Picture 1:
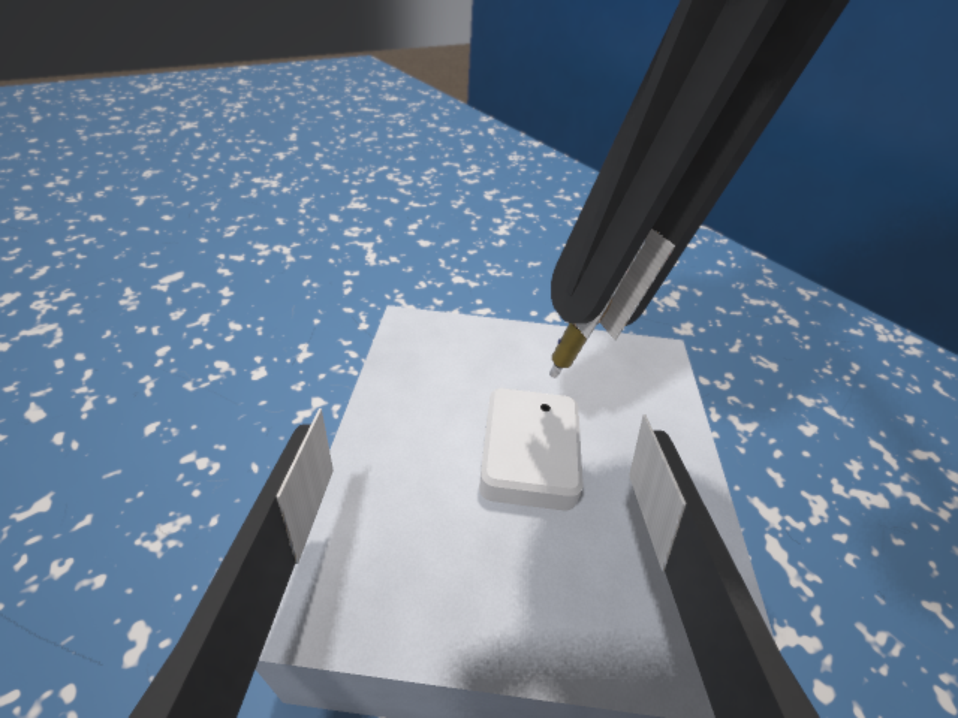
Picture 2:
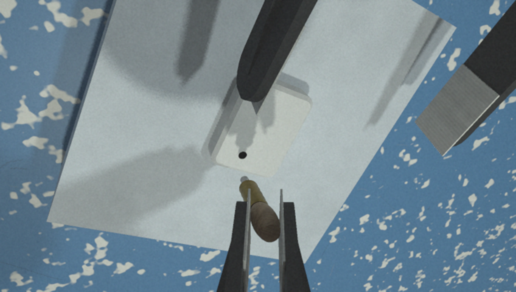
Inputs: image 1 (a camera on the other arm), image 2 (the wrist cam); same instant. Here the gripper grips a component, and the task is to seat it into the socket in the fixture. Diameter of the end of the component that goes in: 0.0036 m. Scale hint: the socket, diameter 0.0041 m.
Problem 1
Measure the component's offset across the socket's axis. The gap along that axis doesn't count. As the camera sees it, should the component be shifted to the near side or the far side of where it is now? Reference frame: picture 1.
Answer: the near side
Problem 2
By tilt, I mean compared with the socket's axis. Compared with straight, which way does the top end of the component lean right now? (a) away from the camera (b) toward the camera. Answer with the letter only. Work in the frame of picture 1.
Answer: b
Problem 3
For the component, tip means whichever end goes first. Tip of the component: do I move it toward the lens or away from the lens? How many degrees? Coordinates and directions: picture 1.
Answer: Toward the lens, 9.1°
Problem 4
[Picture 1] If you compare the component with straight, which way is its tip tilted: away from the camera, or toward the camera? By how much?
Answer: Away from the camera, 9.1 degrees
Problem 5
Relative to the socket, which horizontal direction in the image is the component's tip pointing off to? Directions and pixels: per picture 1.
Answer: Left
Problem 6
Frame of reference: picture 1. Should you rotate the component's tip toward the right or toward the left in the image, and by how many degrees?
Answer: Toward the right, 9.8°
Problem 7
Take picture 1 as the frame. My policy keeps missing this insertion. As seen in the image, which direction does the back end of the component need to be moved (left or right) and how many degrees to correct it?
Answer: Left, 9.8 degrees
